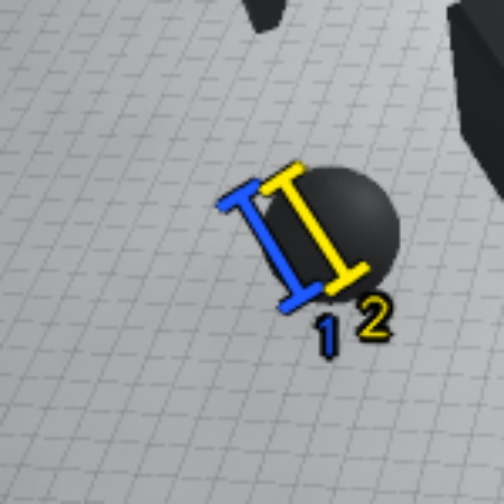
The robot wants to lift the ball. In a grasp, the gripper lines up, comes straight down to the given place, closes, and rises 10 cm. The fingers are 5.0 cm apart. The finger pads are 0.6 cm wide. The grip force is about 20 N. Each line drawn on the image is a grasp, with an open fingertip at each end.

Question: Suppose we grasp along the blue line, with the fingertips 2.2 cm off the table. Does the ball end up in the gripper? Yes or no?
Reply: No
